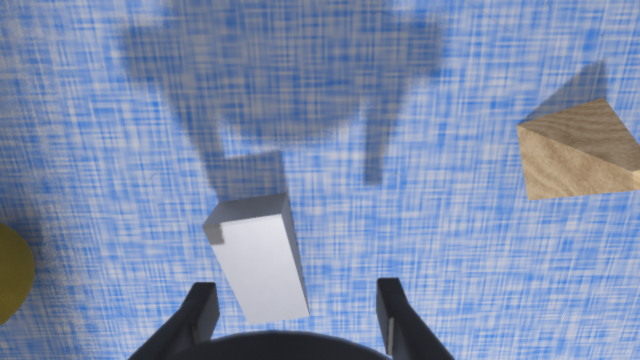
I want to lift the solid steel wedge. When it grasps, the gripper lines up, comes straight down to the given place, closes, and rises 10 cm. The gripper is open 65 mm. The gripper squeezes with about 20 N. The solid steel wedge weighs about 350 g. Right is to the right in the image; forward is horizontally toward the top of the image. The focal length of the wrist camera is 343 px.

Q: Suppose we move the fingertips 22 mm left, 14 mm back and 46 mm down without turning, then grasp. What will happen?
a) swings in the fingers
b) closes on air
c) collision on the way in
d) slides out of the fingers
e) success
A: e

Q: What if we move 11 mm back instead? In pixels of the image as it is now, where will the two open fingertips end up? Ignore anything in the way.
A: [220, 321] and [374, 317]
